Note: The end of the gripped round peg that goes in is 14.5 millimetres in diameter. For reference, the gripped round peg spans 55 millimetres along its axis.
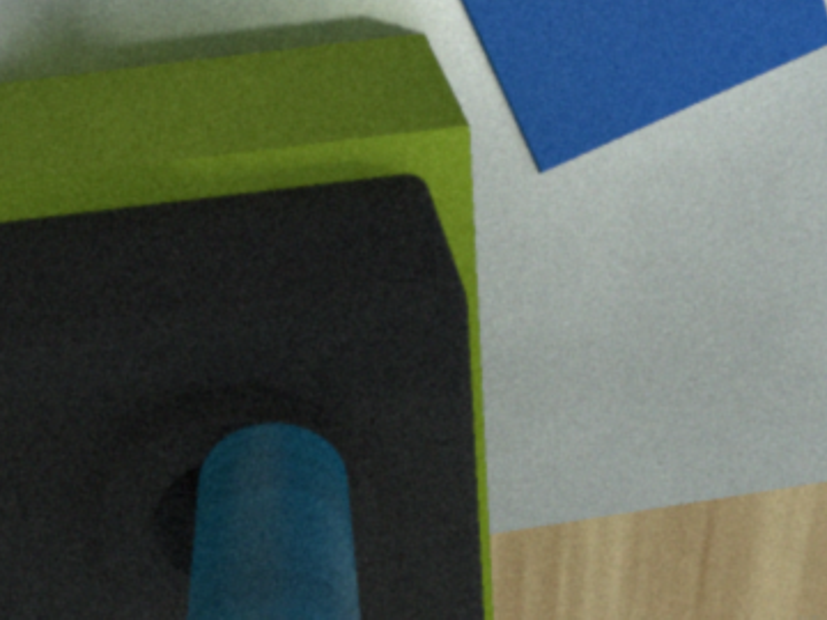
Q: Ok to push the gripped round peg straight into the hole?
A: Not yet. Move the gripped round peg 3.5 mm left and 8.7 mm to the far side. Then push it straight in.

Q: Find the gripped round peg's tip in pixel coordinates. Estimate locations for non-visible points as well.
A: (273, 473)

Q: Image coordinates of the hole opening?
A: (239, 531)

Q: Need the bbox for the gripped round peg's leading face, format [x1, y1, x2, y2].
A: [213, 425, 332, 519]

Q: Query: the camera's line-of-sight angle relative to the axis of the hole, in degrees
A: 46

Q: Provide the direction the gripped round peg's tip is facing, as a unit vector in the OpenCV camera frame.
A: [-0.02, -0.36, 0.93]

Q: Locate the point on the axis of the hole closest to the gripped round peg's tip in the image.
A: (239, 541)

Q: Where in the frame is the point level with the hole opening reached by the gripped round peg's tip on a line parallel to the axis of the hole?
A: (272, 464)
